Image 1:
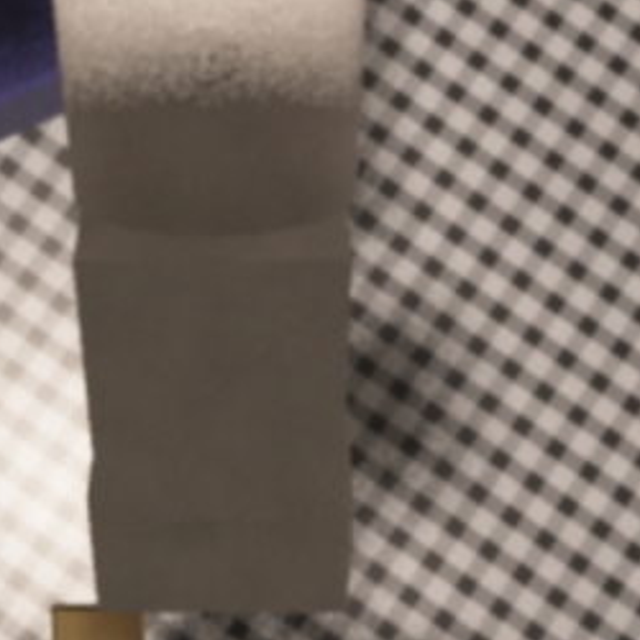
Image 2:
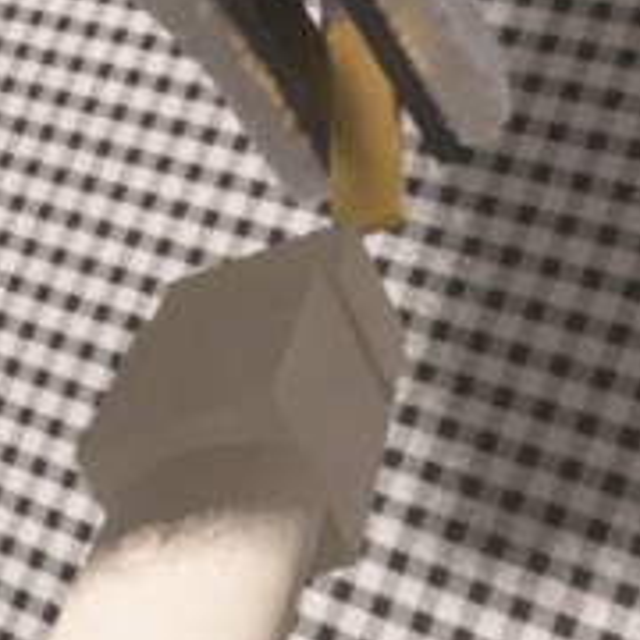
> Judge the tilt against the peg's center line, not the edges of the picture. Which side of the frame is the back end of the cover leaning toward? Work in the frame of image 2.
Left

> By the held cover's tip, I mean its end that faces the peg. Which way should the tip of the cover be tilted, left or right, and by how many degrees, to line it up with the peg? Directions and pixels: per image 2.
Left, 9 degrees

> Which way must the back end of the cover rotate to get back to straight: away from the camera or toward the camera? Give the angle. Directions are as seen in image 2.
Away from the camera, 20°

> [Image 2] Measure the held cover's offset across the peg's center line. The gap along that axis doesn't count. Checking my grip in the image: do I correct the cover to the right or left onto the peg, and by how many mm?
Right, 6.7 mm

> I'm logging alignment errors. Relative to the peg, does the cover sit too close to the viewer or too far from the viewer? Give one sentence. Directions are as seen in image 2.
It sits too far from the viewer.

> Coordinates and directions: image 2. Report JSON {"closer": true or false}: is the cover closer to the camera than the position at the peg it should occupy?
{"closer": false}

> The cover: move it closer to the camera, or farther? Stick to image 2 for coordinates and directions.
Closer
